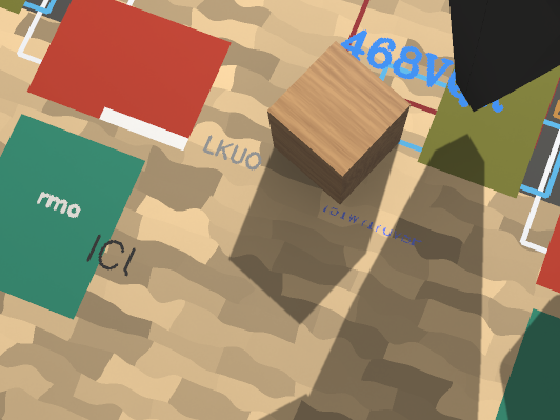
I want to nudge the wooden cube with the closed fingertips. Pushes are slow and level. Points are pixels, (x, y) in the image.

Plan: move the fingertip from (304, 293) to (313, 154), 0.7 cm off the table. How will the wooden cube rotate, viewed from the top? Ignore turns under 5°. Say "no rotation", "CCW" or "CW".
CW
